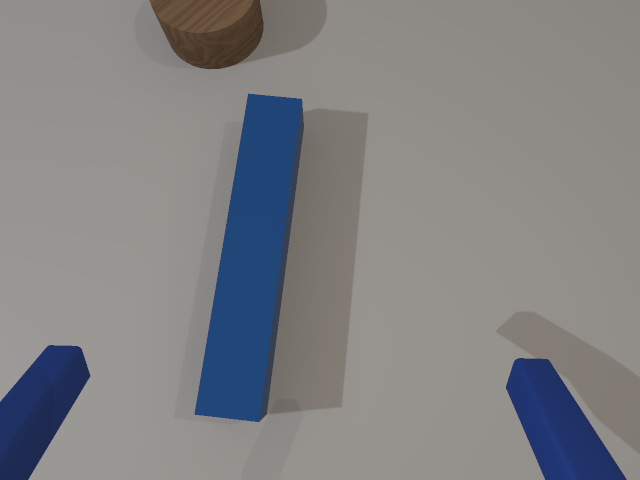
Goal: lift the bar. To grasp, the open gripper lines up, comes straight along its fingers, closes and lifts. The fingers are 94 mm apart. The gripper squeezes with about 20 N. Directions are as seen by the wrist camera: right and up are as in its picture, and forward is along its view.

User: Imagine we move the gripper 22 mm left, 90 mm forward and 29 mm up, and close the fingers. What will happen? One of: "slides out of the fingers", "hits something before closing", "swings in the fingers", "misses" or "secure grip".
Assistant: secure grip

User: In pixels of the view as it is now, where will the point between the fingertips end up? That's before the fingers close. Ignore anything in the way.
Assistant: (255, 239)

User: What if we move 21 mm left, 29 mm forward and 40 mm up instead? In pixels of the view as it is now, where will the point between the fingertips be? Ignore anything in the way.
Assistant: (229, 200)

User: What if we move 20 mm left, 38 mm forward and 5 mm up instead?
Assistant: (237, 315)

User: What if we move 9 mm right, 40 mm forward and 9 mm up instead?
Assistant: (333, 302)

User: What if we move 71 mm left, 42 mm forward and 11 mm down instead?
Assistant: (76, 367)
